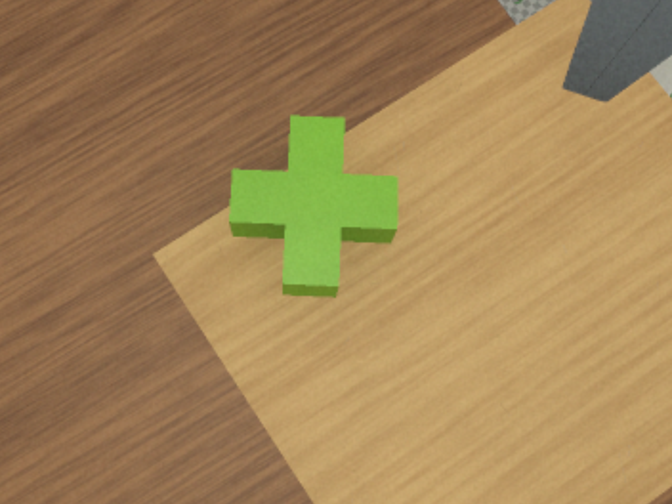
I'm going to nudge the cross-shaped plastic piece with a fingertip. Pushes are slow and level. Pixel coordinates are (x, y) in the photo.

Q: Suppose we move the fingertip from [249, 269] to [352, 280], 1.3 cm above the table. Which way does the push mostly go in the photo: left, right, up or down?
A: right

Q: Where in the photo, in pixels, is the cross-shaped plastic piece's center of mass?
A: [313, 207]

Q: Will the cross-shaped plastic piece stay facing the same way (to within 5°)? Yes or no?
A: No
